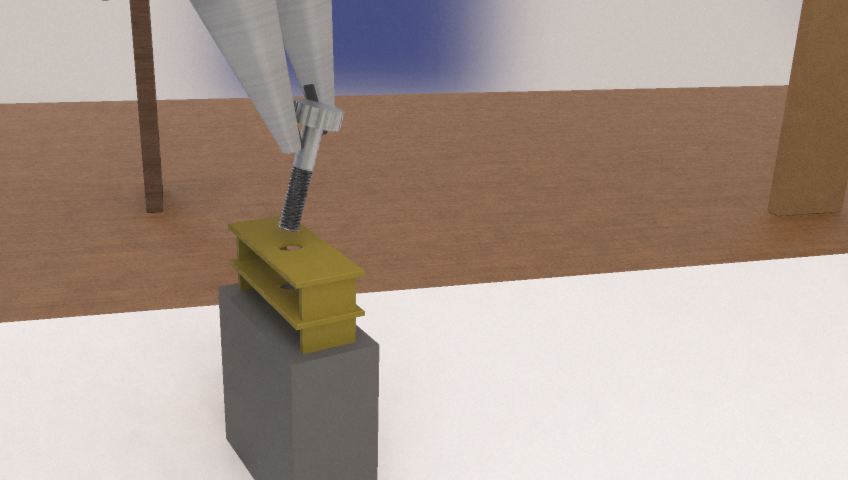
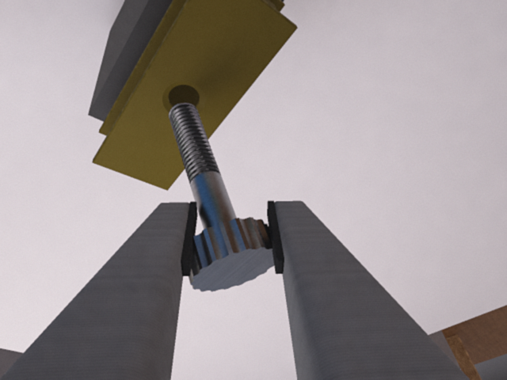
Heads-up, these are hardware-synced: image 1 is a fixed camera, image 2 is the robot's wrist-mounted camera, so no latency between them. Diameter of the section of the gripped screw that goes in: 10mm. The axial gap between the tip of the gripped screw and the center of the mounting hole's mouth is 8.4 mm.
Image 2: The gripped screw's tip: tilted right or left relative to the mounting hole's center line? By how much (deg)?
12 degrees left
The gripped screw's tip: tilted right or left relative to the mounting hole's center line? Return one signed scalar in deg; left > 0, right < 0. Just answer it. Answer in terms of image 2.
12
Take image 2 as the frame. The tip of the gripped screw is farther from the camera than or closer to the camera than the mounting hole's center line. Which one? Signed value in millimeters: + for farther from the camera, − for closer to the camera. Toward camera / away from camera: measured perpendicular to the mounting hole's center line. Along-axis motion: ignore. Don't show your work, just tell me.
-0.6
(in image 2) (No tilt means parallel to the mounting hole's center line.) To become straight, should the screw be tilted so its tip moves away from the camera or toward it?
It should be tilted so its tip moves away from the camera.
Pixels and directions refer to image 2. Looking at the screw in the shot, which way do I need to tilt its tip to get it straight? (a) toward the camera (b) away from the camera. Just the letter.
b
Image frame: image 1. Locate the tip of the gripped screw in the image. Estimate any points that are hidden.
(288, 228)
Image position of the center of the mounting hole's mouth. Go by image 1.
(290, 245)
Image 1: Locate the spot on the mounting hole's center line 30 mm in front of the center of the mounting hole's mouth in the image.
(288, 183)
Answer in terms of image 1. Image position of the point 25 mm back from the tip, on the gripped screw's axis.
(300, 176)
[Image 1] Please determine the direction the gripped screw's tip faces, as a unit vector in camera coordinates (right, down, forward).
[-0.27, 0.94, 0.23]
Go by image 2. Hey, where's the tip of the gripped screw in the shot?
(182, 112)
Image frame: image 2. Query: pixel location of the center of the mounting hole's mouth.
(184, 100)
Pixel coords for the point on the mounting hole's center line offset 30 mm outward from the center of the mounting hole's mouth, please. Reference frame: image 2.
(186, 156)
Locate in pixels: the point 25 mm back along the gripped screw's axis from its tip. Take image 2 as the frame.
(202, 169)
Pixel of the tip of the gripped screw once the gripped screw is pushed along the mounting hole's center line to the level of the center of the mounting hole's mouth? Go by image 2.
(182, 99)
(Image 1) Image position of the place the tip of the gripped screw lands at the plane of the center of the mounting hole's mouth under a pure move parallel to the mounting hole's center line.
(288, 245)
